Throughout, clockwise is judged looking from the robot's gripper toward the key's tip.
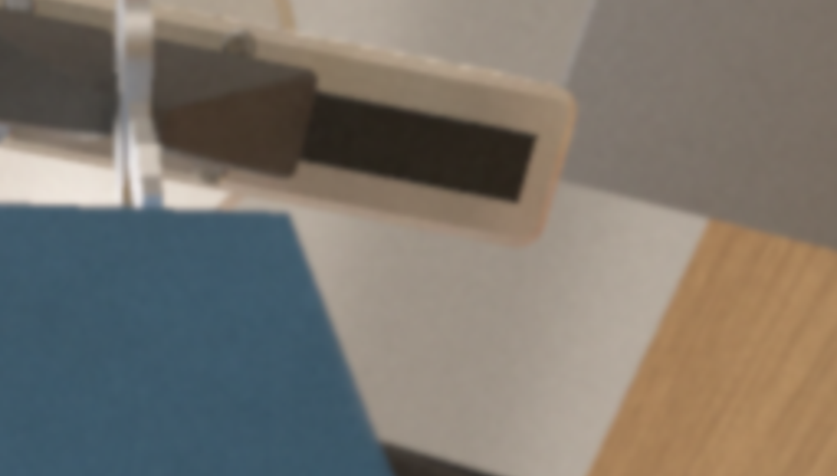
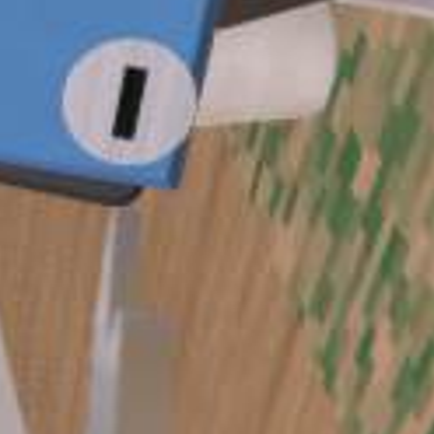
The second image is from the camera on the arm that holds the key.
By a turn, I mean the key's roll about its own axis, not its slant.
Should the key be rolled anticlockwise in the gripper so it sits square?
yes
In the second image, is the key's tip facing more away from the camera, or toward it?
away
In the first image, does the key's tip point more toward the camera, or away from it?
toward
